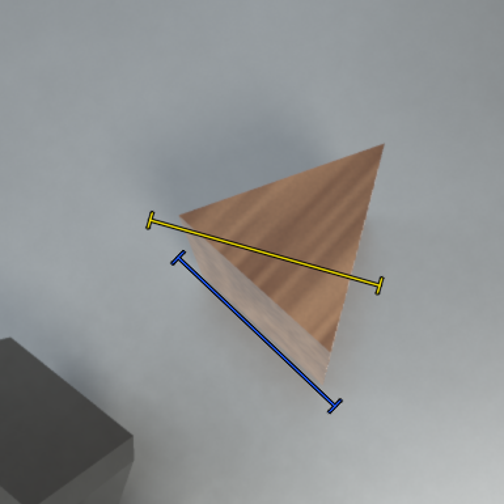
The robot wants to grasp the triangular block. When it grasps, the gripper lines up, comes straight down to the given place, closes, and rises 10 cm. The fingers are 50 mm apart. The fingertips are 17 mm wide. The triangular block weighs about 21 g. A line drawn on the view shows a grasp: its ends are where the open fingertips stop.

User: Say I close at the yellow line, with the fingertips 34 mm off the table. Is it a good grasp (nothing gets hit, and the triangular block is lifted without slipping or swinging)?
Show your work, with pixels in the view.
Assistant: Open fingertips: (150, 220) and (379, 285)
Way in: clear.
The fingers overlap it by 10 mm from their tips.
Width at the pads: 35 mm
Once gripped, the pads press on it head-on.
Weight: about 21 g
Center of mass: (297, 264), 5 mm horizontally from the middle of where it's gripped
The pads can hold that.
Answer: Yes.
